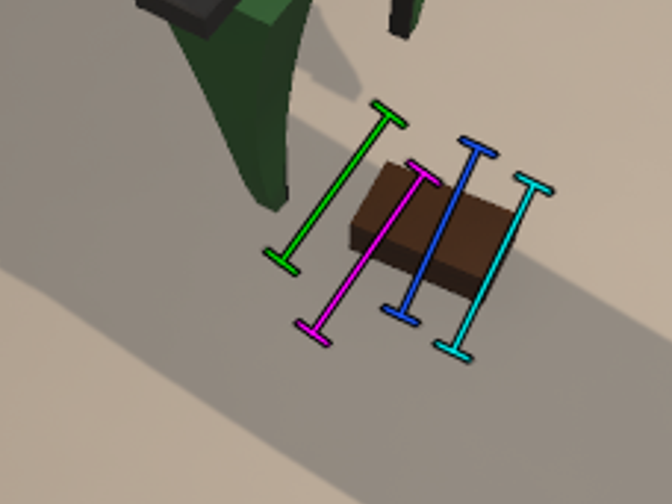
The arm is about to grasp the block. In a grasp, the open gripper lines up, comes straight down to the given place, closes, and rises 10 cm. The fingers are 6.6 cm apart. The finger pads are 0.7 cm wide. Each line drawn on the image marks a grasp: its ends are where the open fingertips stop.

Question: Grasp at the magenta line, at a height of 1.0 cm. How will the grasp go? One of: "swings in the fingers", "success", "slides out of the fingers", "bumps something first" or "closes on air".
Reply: success
